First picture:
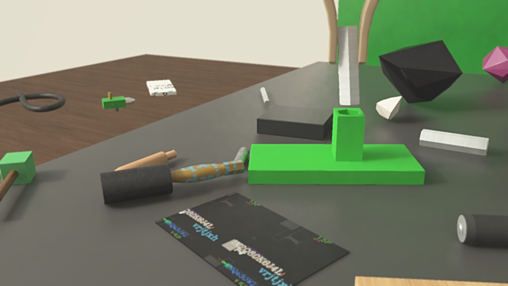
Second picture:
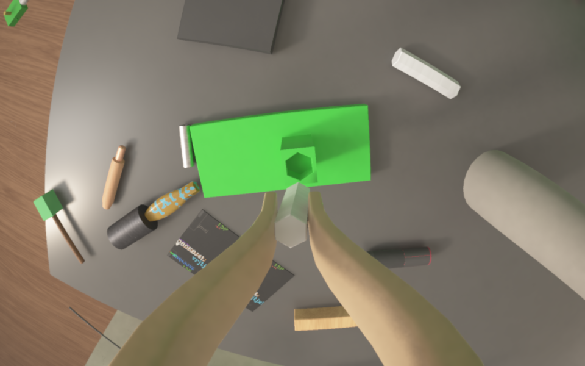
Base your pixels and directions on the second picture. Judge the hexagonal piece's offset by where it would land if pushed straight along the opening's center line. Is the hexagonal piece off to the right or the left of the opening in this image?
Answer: The left

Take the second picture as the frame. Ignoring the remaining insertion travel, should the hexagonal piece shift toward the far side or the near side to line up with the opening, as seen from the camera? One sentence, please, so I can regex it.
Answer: It should shift toward the near side.

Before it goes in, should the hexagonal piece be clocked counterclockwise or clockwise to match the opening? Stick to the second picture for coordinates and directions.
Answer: counterclockwise

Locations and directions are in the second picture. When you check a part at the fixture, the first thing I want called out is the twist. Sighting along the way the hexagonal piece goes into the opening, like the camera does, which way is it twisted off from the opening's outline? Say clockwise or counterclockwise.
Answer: clockwise

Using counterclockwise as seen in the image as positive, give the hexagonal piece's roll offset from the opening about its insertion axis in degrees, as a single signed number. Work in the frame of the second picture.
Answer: -6

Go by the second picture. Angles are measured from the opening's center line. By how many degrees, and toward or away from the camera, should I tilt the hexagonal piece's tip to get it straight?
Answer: 7 degrees, toward the camera.

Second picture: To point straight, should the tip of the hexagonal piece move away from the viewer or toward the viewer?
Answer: toward

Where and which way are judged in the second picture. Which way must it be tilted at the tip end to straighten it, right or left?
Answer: left
